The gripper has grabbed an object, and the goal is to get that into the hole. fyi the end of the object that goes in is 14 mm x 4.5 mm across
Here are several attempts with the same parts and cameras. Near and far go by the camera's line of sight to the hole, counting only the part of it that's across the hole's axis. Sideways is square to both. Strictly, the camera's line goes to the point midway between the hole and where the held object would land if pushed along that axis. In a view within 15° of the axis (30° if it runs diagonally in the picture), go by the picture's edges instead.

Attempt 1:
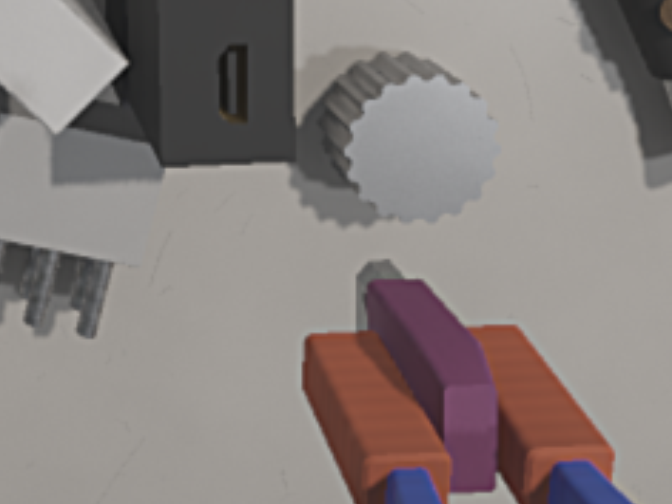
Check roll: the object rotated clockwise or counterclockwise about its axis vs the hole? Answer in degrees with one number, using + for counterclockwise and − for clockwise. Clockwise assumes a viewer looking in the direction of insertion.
0
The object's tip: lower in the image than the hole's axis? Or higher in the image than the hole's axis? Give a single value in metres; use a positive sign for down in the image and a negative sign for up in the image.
0.0137
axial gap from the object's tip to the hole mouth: 0.0571 m

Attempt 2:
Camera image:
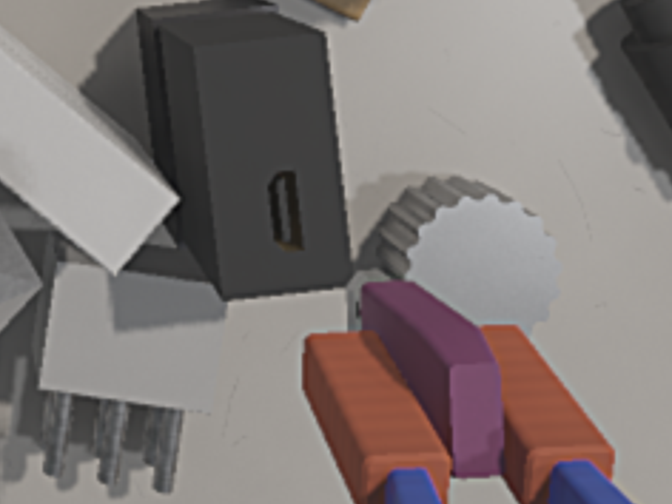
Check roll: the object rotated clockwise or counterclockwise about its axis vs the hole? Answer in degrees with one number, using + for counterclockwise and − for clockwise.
-4
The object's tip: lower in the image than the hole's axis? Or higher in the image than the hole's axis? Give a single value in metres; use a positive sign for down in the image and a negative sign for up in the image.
-0.0003
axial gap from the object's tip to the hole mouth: 0.0580 m

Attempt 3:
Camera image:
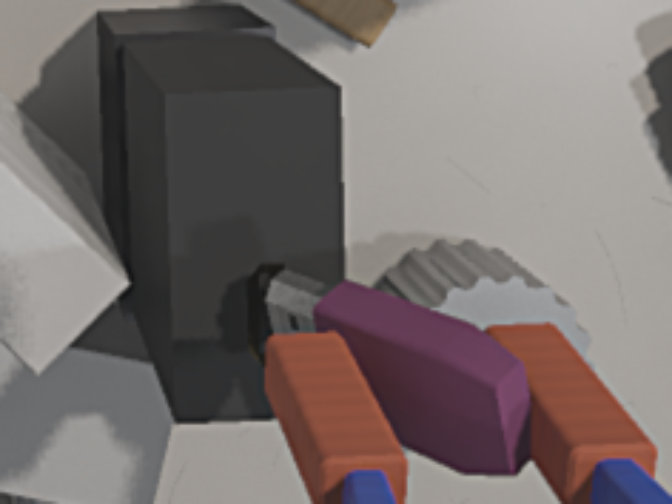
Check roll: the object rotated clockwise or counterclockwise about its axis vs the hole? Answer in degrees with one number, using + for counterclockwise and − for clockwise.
15
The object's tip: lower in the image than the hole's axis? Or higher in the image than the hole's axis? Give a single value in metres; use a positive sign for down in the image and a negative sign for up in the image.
-0.0019
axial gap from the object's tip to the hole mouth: 0.0070 m

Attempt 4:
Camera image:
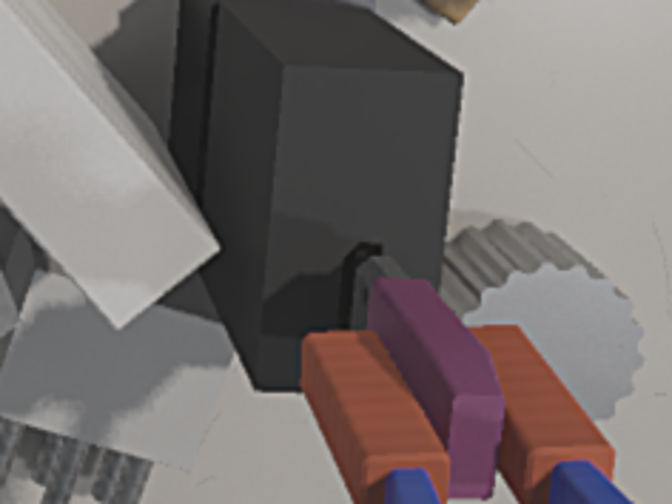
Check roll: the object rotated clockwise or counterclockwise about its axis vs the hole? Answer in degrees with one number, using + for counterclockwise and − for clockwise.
0
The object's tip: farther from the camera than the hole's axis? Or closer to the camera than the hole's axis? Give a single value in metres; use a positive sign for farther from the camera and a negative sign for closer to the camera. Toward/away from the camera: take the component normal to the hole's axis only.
0.0002
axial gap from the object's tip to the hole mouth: 0.0030 m

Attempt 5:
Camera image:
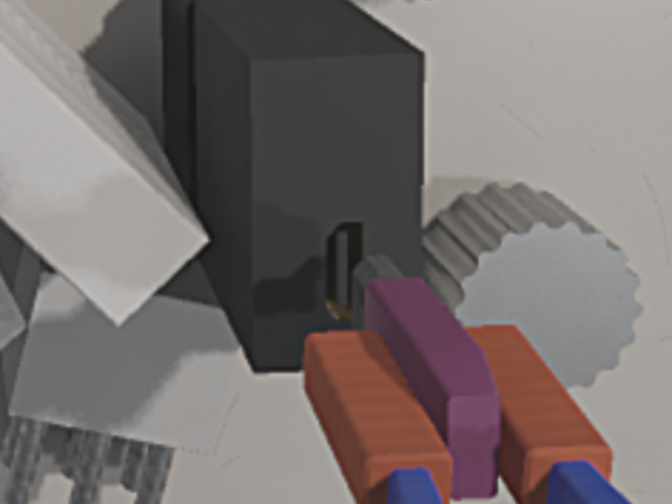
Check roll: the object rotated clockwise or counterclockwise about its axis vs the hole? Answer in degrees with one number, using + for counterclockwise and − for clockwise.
0
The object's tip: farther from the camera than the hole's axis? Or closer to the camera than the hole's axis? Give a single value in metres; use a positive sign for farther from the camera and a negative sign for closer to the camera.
0.0000
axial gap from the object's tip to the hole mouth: 0.0097 m

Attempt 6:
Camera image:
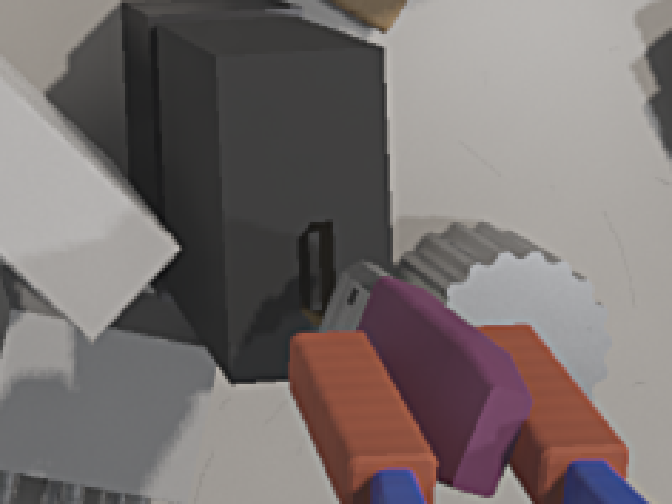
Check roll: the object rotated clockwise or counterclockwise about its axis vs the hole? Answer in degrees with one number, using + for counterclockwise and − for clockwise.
-24
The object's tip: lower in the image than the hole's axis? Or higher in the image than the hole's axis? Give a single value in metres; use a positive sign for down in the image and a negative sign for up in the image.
0.0017
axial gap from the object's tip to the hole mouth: 0.0089 m
